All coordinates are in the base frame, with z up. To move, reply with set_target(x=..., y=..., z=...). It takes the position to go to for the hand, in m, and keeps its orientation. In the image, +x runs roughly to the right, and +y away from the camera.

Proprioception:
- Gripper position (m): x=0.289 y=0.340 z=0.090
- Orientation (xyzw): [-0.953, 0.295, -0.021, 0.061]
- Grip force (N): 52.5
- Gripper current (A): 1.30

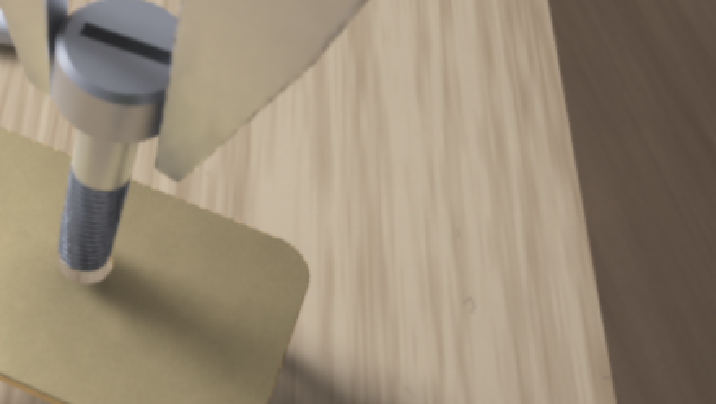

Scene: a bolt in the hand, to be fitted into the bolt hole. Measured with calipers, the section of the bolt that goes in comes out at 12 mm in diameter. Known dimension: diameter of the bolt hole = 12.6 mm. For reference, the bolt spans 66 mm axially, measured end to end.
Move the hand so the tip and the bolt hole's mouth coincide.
set_target(x=0.290, y=0.341, z=0.085)

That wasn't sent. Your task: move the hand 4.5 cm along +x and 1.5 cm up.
set_target(x=0.334, y=0.340, z=0.105)

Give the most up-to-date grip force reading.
52.5 N
